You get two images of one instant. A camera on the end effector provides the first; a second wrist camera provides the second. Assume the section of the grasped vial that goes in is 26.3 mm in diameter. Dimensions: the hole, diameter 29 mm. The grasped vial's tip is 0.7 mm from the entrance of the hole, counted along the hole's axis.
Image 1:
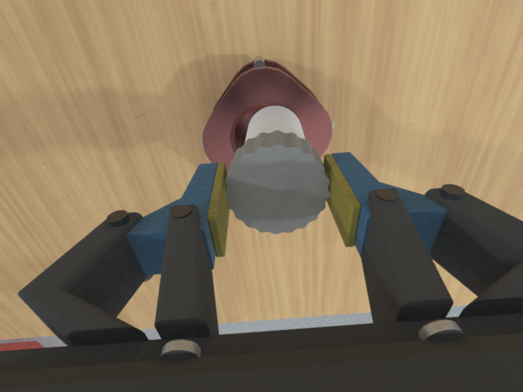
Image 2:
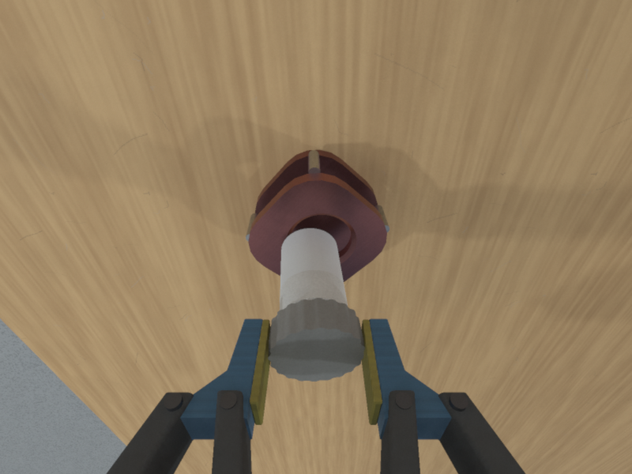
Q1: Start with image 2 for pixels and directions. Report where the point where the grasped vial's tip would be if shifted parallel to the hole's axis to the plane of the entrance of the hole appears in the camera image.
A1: [309, 248]

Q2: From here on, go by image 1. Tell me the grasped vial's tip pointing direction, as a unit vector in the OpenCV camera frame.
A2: [0.03, -0.54, 0.84]

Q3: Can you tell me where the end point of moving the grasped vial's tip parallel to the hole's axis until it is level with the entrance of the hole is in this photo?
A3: [274, 132]

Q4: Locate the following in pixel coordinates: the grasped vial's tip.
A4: [274, 132]

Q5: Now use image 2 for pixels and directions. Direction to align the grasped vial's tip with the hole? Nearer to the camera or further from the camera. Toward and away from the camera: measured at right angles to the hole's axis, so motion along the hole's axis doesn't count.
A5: Nearer

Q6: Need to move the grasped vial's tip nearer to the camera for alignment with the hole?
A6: Yes

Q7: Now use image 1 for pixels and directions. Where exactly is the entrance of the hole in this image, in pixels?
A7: [263, 139]

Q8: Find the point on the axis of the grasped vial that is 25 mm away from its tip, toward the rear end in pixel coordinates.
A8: [275, 153]

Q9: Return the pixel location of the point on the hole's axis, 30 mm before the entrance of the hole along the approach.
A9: [264, 167]

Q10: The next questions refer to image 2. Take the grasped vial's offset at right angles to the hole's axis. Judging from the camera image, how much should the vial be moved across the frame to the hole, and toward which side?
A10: 5.8 mm toward the right

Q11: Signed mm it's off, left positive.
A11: 5.8 mm

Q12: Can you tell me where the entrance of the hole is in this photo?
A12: [321, 242]

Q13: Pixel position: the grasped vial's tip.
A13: [309, 249]

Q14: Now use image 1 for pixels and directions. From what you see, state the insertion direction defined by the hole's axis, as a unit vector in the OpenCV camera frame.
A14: [-0.01, -0.56, 0.83]
